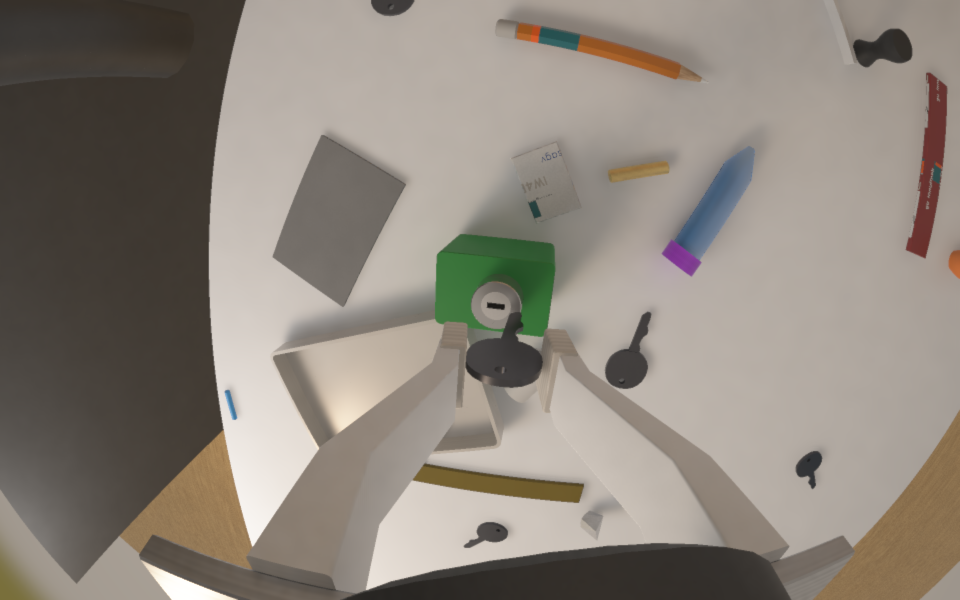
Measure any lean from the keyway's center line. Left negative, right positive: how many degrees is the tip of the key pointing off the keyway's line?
2°
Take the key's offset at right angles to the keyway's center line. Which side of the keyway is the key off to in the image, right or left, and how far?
Right, 10.4 mm
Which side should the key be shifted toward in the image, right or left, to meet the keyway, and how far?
Left, 10.4 mm
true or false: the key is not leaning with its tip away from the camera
true
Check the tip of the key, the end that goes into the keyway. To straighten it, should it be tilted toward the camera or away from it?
Away from it
